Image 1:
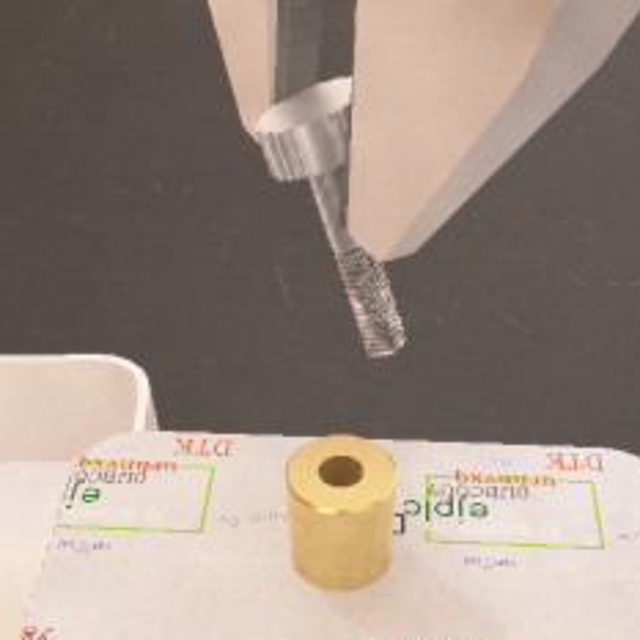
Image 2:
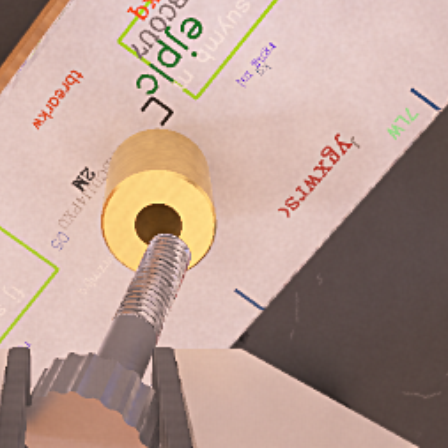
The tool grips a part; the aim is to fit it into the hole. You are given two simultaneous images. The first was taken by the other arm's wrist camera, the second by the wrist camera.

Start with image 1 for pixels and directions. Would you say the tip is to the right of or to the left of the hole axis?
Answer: Right
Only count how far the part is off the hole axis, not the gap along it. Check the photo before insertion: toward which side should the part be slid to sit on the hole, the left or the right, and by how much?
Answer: The left, 5.4 mm
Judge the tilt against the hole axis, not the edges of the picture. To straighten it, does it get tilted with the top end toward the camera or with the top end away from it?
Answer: Top toward
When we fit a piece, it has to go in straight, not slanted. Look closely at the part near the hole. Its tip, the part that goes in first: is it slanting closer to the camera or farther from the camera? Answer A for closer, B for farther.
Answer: A
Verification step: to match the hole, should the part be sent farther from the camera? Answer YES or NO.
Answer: NO
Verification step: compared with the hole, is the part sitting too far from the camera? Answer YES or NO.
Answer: YES
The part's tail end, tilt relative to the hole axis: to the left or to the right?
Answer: Left
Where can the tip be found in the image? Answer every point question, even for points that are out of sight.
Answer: (386, 345)
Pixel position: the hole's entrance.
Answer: (341, 471)
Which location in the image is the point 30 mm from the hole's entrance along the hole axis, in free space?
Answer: (340, 267)
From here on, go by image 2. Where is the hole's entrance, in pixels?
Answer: (158, 225)
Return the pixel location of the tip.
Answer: (170, 251)
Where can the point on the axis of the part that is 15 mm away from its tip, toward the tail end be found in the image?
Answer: (128, 345)
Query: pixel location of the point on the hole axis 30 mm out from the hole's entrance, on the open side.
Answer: (158, 357)
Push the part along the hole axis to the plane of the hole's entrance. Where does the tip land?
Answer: (168, 185)
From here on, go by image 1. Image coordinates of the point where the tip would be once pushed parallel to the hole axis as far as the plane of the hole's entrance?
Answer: (380, 460)
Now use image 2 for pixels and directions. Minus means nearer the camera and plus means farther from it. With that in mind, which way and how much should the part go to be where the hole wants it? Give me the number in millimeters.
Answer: +5.7 mm
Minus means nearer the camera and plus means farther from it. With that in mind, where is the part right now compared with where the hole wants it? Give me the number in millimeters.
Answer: -5.7 mm
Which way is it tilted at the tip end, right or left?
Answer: right
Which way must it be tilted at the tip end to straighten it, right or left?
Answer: left
